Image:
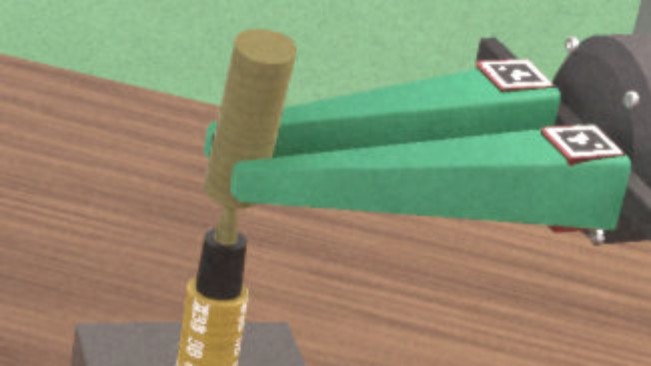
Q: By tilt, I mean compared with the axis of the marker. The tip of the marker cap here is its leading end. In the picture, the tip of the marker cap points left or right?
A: left

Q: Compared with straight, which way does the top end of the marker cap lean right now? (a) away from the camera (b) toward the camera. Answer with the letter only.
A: b
